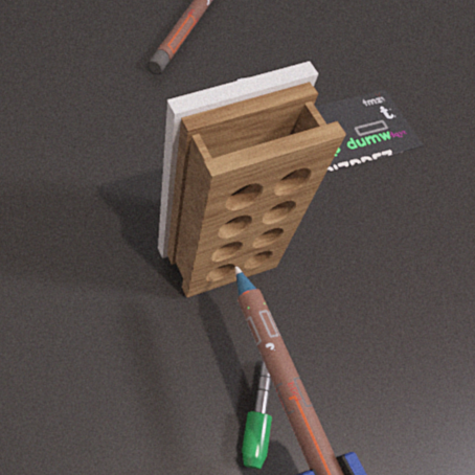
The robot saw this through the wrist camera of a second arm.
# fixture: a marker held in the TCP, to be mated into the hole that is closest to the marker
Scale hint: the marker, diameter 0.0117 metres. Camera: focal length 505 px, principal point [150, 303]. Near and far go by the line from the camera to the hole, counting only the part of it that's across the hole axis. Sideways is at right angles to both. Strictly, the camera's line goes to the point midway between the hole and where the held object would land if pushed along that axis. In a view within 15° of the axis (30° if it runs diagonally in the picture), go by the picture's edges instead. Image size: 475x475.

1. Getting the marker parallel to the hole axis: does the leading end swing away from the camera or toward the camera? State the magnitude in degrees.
4 deg toward

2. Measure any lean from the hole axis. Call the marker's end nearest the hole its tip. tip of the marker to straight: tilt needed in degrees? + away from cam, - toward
-4°

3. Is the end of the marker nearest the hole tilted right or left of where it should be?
right

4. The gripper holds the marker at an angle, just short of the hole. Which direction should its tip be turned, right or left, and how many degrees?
Left, 3 degrees

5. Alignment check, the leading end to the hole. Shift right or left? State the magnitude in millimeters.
0.4 mm left
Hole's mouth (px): [227, 251]
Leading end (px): [236, 267]
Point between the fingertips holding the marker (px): [320, 464]
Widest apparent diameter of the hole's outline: 32 px
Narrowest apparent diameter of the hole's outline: 13 px
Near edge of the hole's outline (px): [224, 245]
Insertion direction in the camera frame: [-0.36, -0.86, 0.37]
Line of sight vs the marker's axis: 65 deg
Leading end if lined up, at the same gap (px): [235, 268]
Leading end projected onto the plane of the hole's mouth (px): [227, 250]
